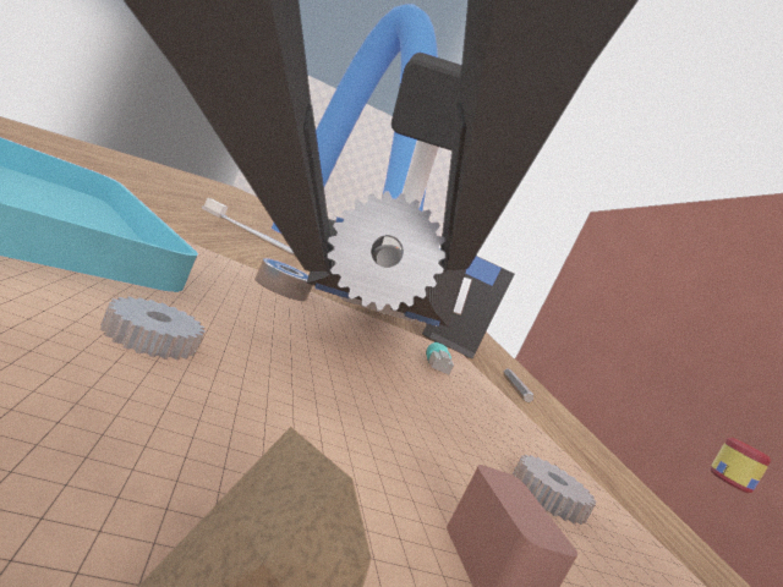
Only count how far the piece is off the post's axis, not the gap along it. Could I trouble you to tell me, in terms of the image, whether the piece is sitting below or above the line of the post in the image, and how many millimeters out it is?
Above, 1.8 mm
